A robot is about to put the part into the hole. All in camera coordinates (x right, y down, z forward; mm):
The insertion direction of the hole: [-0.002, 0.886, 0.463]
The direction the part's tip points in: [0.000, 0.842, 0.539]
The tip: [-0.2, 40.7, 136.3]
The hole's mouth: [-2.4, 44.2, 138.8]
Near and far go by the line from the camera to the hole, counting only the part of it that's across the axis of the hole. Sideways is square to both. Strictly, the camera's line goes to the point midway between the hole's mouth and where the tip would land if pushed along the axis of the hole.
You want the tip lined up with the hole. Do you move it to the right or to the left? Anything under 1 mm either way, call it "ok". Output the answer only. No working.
Left
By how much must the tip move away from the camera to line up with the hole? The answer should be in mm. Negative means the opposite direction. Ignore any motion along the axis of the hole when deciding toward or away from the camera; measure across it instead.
0.7
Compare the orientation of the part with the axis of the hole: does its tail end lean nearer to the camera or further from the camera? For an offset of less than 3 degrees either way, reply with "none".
Nearer
